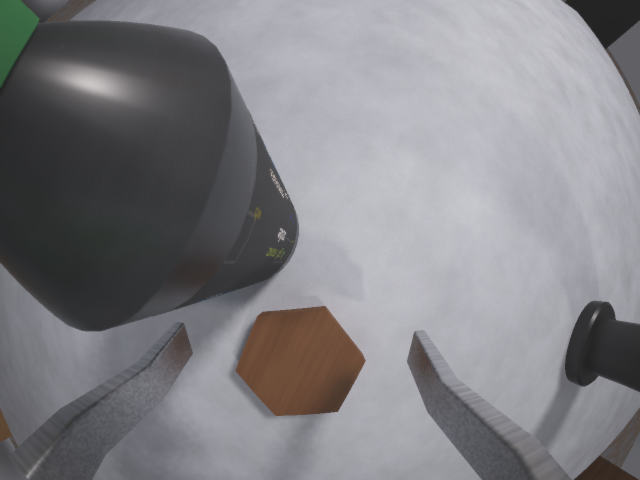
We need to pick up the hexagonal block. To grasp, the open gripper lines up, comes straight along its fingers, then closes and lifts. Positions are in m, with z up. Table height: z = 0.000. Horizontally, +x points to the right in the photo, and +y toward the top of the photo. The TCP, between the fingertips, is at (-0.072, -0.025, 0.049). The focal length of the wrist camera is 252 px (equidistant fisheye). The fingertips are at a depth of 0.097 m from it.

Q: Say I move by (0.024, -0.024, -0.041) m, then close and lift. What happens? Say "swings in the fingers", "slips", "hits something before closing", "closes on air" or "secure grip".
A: hits something before closing

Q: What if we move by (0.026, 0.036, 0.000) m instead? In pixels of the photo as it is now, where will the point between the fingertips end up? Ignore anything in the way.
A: (358, 263)

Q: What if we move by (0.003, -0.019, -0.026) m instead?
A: (306, 367)
